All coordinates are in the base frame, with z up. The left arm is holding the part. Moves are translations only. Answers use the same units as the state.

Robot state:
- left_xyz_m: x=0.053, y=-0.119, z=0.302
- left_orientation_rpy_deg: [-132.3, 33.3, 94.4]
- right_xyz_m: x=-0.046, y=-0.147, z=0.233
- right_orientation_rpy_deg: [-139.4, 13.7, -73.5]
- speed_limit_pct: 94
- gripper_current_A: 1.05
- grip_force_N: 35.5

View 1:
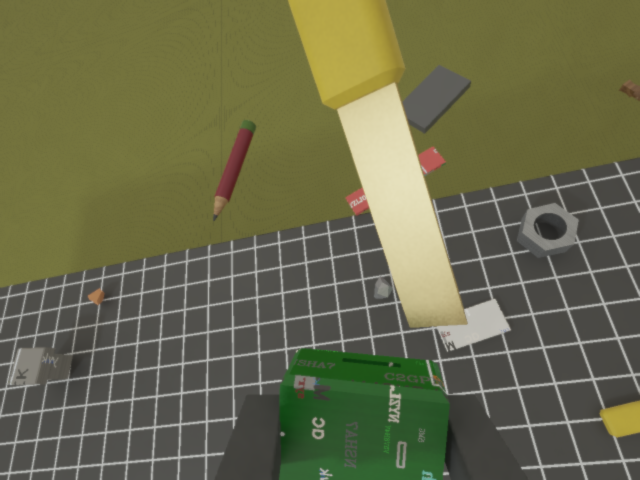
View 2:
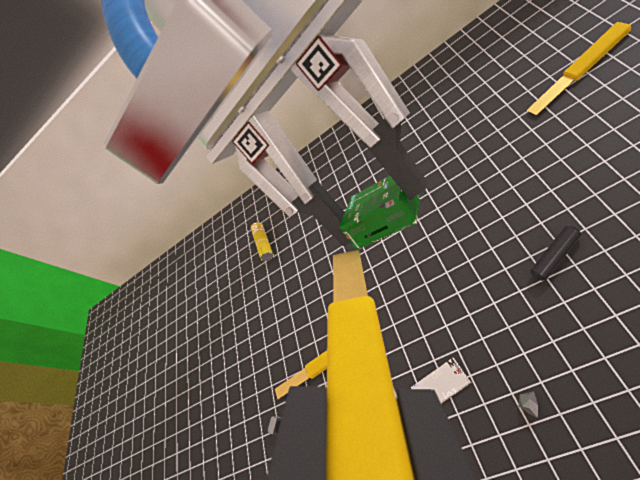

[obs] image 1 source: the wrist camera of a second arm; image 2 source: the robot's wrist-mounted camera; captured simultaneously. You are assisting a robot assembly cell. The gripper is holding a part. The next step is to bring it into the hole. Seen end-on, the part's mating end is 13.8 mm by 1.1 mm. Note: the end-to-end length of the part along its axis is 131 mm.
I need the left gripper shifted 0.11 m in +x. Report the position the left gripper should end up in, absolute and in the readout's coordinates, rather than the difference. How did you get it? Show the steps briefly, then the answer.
Now at x=0.053, y=-0.119, z=0.302
Move by x=0.110, y=0.000, z=0.000
x: 0.053 + 0.110 = 0.163
y: -0.119 + 0.000 = -0.119
z: 0.302 + 0.000 = 0.302
Final answer: x=0.163, y=-0.119, z=0.302
